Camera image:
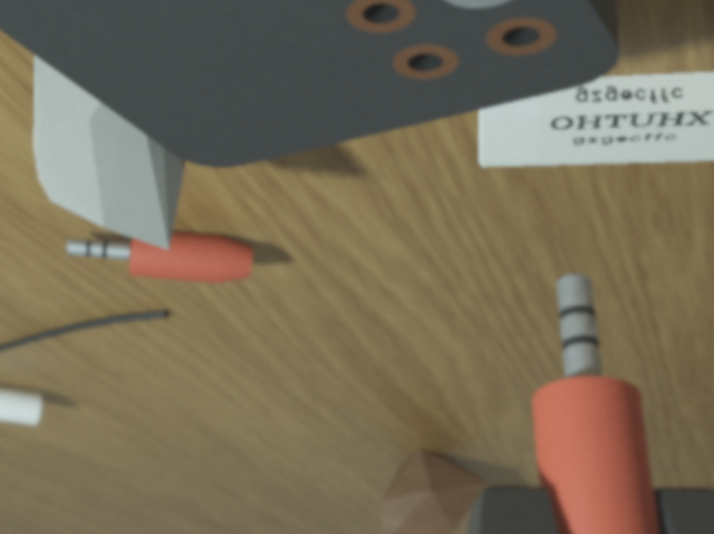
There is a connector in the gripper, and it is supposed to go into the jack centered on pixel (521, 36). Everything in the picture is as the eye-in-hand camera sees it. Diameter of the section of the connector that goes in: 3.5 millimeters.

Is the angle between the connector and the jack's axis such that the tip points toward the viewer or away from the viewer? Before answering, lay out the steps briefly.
If it were straight, the connector would be seen about 68° from end-on
It's seen about 60° from end-on
Its back end leans 68 - 60 = 8° toward the viewer, so its tip points away from the viewer
Answer: away
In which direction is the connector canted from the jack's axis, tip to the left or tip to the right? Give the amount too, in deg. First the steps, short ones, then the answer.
Tip at (573, 278)
20 mm back along its center line: (592, 454)
If it were straight, that would be at (578, 463)
The difference has a component of 13.1 px to the right
At about 10.77 px/mm, that's 13.1 / 10.77 = 1.2 mm
Its back end leans asin(1.2 / 20) = 3° that way, so its tip points to the left
Answer: left, 3 degrees
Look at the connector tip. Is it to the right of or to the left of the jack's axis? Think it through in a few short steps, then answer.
Tip at (573, 278), jack at (521, 36)
Gap along the axis ≈ 29.4 mm
Pushed straight in, it lands at (568, 40)
Its miss has a component of 47.0 px to the right
Scale that way ≈ 9.26 px/mm
Offset = 47.0 / 9.26 = 5.1 mm
Answer: right
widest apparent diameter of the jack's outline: 39 px
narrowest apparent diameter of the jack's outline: 20 px
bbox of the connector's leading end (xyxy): [561, 272, 586, 284]
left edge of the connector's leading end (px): (561, 279)
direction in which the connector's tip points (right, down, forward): [0.09, -0.87, 0.48]
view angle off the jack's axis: 57 degrees
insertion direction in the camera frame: [0.10, -0.93, 0.34]
